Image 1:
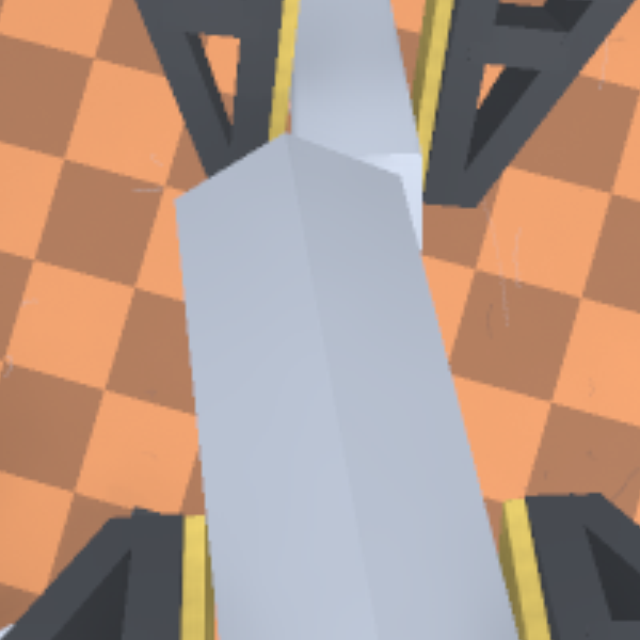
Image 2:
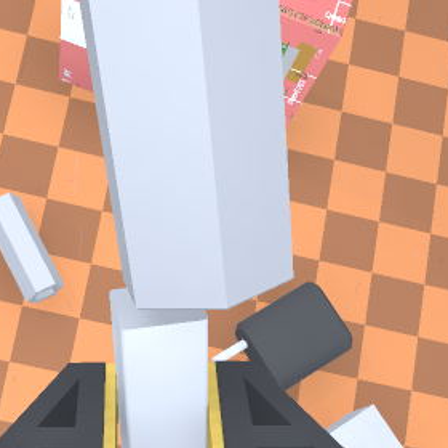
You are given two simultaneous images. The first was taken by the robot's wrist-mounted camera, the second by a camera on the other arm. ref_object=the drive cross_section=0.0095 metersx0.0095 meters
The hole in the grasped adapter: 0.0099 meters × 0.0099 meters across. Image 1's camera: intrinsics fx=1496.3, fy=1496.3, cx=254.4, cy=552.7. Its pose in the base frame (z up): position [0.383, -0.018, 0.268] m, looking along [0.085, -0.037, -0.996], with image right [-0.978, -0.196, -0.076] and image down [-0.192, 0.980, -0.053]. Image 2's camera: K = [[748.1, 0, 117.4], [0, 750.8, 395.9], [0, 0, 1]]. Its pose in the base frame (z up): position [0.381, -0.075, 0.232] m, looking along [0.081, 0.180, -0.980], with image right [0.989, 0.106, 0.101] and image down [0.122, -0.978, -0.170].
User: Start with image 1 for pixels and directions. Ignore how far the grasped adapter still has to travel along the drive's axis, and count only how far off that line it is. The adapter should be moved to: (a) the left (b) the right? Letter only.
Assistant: b

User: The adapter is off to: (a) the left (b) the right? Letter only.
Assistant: a

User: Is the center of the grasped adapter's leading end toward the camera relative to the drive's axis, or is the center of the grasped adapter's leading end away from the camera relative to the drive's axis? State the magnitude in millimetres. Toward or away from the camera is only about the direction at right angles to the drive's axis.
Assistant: 0.5 mm away

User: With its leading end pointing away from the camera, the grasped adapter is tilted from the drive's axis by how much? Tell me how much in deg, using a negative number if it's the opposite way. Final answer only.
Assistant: -9

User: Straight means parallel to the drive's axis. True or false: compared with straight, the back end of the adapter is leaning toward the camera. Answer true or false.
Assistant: false

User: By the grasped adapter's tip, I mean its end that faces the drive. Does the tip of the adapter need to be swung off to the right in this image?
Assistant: Yes.

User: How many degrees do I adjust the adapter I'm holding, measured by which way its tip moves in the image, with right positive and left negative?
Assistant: 4°
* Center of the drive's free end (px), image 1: (360, 212)
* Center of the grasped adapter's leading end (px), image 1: (289, 236)
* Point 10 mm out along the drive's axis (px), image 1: (369, 283)
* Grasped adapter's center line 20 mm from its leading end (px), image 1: (322, 424)
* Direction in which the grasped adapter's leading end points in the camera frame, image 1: [-0.10, -0.77, 0.63]
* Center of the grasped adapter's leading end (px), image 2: (204, 281)
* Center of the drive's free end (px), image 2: (157, 304)
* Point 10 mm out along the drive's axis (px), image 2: (153, 217)
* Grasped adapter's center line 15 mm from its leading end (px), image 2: (189, 140)
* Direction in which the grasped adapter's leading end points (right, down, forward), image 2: [0.16, 0.88, 0.45]
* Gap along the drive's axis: 1.6 mm
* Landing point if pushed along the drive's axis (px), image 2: (204, 294)
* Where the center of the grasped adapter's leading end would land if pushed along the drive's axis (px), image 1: (288, 226)

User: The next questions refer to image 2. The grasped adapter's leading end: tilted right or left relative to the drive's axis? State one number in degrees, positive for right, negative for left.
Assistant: 6

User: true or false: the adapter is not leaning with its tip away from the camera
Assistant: true

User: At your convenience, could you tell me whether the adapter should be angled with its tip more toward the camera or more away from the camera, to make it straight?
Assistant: Away
